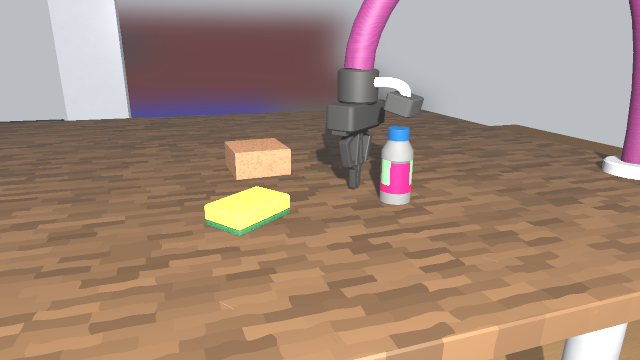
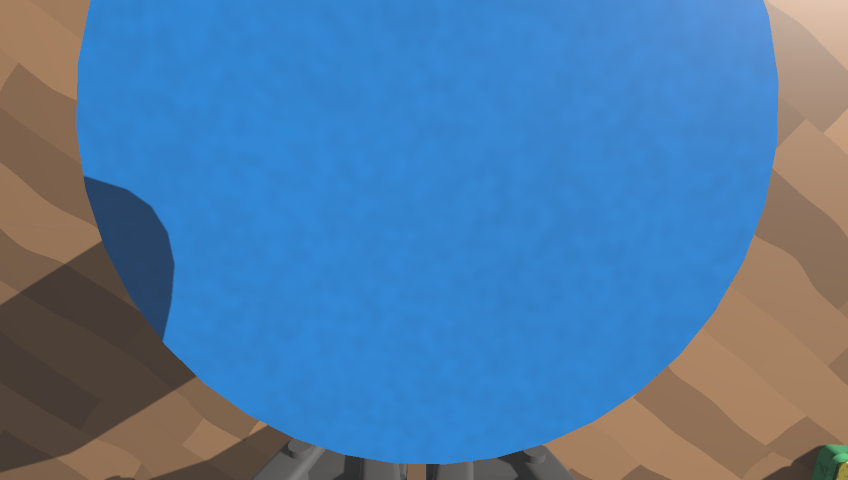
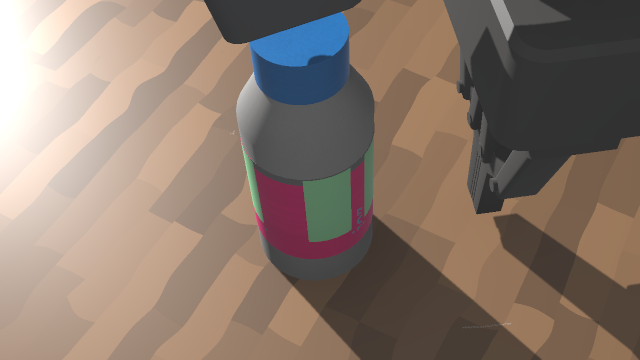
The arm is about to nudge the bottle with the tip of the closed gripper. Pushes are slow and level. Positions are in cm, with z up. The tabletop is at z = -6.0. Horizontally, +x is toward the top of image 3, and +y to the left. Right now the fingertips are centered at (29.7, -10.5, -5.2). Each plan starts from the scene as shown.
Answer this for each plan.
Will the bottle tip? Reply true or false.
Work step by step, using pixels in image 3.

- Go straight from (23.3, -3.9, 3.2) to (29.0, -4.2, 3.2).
Center of mass: (309, 158)
Path: (287, 214) to (300, 50)
The push is 9.2 cm up, and the edge of the base is 2.1 cm past the center of mass.
Tipping takes table friction over about 0.2, and most tables have more.
Answer: true

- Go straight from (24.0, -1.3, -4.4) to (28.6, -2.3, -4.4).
Center of mass: (309, 158)
Path: (226, 331) to (263, 214)
The push is 1.6 cm up, and the edge of the base is 2.1 cm past the center of mass.
Tipping takes table friction over about 1.3, and most tables have less.
Answer: false
